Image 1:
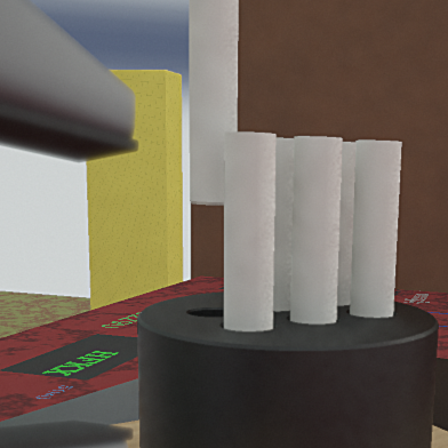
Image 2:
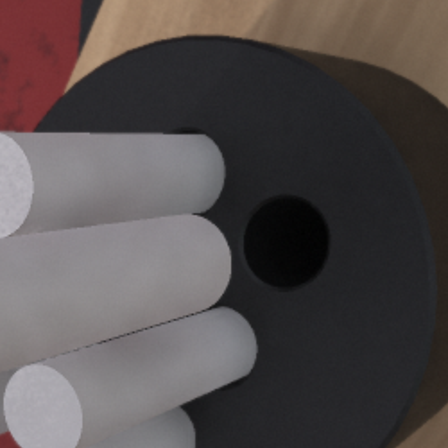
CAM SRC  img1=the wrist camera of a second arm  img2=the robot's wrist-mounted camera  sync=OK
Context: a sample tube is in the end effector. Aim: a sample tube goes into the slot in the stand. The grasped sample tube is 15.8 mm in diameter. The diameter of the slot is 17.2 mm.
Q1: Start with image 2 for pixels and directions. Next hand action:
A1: It's lined up and straight, so push it straight in.
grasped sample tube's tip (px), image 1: (213, 204)
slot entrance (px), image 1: (212, 312)
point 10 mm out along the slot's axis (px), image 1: (212, 283)
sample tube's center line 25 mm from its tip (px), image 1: (213, 128)
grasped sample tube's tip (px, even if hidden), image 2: (189, 263)
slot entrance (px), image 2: (283, 243)
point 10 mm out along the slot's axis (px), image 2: (261, 248)
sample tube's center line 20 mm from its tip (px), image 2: (122, 278)
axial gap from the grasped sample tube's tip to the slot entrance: 38 mm
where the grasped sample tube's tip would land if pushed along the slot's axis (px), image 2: (283, 243)
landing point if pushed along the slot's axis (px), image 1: (212, 312)
